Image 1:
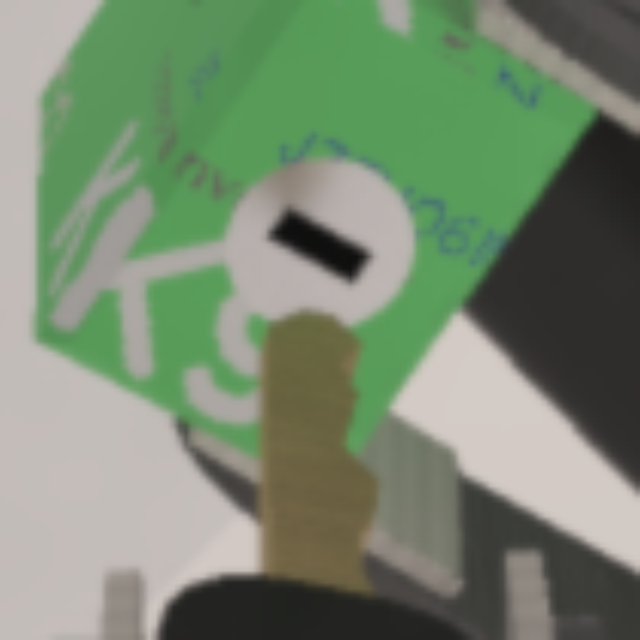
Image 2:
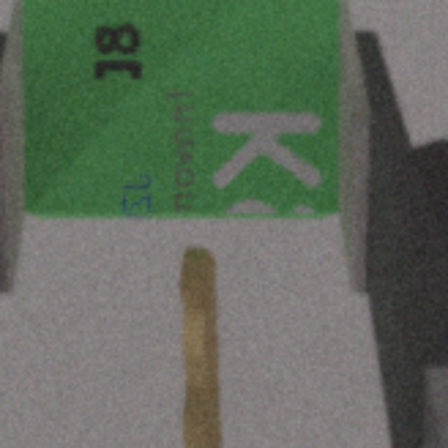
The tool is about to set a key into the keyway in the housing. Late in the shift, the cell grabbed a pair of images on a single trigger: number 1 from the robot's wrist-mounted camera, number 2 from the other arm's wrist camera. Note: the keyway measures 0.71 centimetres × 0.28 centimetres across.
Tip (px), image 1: [315, 329]
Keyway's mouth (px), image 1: [320, 245]
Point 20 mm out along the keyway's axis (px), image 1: [345, 393]
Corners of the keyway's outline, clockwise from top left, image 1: [287, 204], [375, 253], [352, 285], [265, 237]
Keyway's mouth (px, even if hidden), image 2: [185, 169]
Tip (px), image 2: [195, 253]
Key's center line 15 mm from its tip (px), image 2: [199, 369]
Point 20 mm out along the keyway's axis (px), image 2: [186, 332]
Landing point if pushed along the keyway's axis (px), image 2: [195, 166]
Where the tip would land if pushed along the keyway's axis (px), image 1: [303, 254]
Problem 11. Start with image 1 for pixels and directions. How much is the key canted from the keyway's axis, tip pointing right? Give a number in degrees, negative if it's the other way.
3
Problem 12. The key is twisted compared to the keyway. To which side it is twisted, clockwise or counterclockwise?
Counterclockwise
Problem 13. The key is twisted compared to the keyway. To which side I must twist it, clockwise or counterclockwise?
Clockwise
